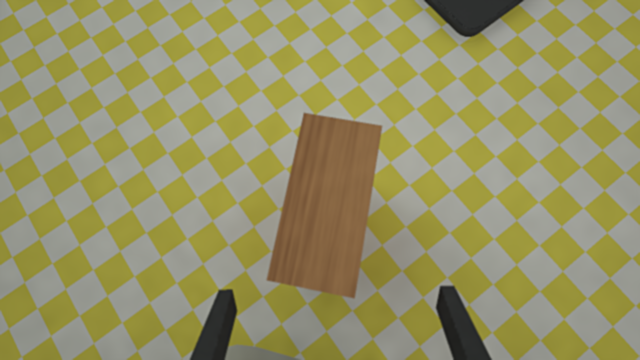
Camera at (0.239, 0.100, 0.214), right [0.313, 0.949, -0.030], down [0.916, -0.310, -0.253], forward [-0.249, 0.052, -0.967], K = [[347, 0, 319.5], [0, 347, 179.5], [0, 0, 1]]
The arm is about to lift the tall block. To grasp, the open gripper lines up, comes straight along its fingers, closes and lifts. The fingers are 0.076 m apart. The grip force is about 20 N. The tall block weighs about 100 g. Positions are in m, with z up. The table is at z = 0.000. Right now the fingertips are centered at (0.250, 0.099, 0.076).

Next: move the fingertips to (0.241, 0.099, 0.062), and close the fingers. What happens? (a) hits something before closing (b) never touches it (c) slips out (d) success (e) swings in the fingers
d
